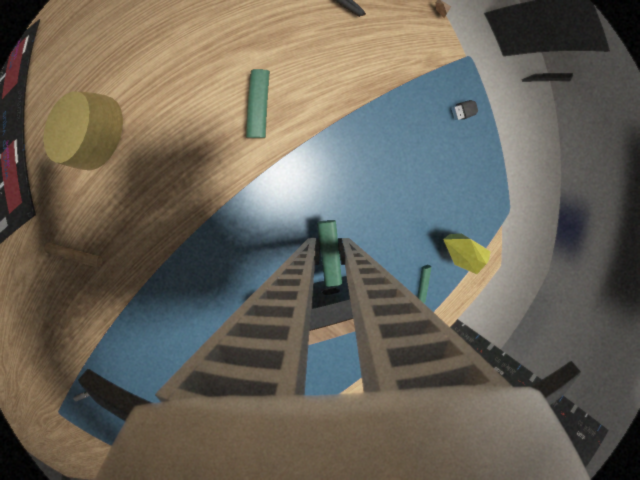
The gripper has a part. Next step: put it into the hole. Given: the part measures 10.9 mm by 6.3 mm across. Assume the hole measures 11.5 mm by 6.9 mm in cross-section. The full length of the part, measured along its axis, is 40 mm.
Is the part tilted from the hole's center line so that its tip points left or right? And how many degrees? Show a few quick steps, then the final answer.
Tip at (333, 283)
30 mm back along its center line: (328, 238)
If it were straight, that would be at (333, 238)
The difference has a component of 5.3 px left
At about 1.72 px/mm, that's 5.3 / 1.72 = 3.1 mm
Its back end leans asin(3.1 / 30) = 6° that way, so its tip points right
=> Right, 6 degrees
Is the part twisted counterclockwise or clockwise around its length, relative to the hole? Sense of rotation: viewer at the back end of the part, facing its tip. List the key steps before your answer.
Across its tip, its midline runs from (324, 284) to (341, 282)
Matched to the hole, that would run from (325, 286) to (341, 281)
So it's rolled about 23° clockwise
=> Clockwise
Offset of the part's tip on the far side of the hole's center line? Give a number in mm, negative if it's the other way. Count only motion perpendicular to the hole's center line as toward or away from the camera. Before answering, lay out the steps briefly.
Tip at (333, 283), hole at (330, 291)
Gap along the axis ≈ 5.5 mm
Pushed straight in, it lands at (333, 291)
Its miss has a component of 0.0 px towards the camera
Scale that way ≈ 0.82 px/mm
Offset = 0.0 / 0.82 = 0.0 mm
=> 0.0
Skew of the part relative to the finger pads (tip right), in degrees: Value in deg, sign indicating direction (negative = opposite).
6
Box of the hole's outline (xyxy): [322, 287, 339, 294]
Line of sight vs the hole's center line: 58 degrees
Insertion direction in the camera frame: [0.02, 0.94, 0.33]
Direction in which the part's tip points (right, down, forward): [0.12, 0.94, 0.31]
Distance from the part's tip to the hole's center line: 1.6 mm
